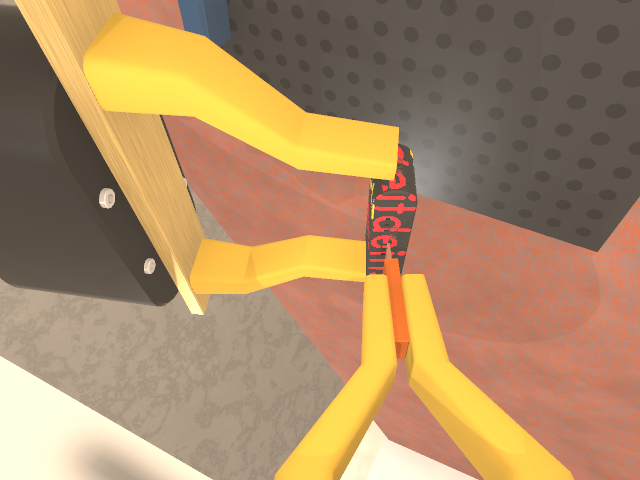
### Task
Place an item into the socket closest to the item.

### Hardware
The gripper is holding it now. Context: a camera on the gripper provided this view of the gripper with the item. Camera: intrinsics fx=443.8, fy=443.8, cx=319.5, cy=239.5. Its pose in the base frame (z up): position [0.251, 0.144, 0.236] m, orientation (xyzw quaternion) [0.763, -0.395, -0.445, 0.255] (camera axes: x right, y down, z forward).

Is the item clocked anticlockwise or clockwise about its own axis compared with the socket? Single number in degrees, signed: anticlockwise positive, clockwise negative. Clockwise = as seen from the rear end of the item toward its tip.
0
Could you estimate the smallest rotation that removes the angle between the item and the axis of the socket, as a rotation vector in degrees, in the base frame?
[0, -8, -4]
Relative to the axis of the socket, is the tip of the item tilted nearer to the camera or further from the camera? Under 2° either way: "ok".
further
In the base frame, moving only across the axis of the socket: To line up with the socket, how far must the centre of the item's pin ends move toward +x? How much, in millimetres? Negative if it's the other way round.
-1
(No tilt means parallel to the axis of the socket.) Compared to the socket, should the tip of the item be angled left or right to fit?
Right.
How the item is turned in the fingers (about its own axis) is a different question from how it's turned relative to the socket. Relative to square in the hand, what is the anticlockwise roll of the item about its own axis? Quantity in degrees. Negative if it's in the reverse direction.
0
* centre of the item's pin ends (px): (387, 249)
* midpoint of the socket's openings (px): (383, 249)
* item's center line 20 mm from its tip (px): (395, 310)
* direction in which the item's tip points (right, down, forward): [0.00, -0.75, 0.67]
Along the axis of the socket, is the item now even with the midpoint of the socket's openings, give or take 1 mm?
yes
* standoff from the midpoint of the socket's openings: 1 mm
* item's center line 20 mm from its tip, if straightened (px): (390, 315)
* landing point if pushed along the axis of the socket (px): (387, 248)
